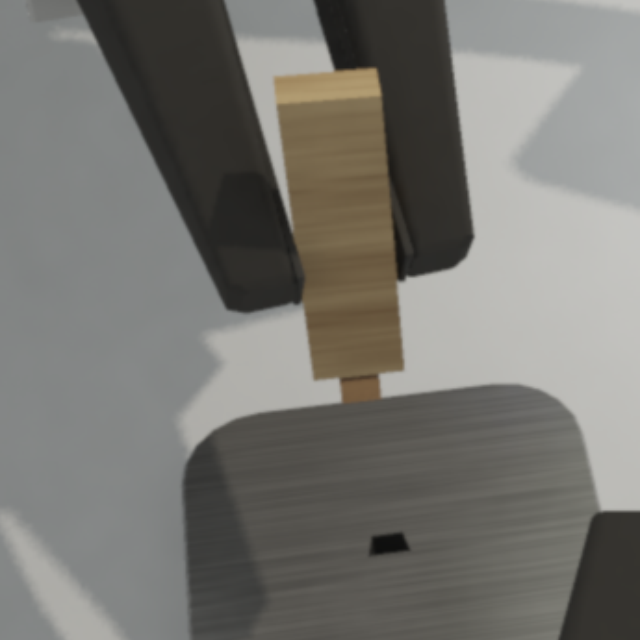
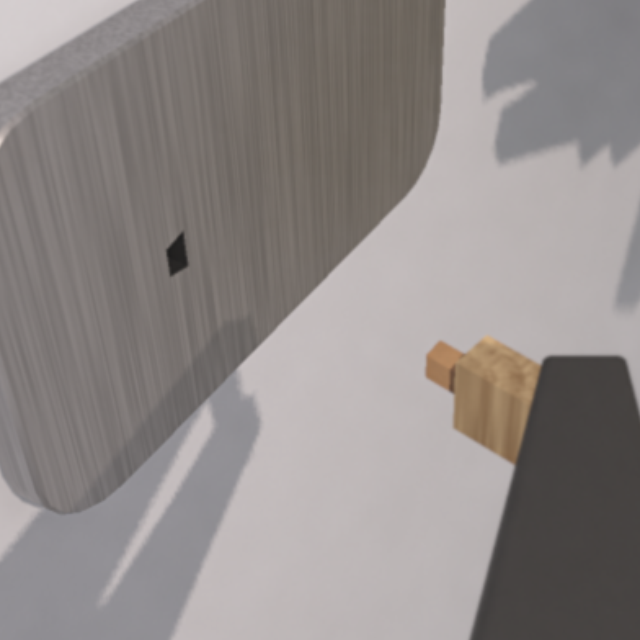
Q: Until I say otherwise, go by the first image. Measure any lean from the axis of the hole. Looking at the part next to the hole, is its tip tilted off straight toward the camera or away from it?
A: Its tip is tilted off toward the camera.
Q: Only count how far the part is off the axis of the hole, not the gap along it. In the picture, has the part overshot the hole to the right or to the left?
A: It has overshot to the left.
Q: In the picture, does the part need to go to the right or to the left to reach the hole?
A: It needs to go to the right.
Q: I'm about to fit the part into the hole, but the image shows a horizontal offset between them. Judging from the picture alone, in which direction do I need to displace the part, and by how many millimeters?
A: Right, 0.9 mm.
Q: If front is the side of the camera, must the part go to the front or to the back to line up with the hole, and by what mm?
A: To the back, 1.2 mm.
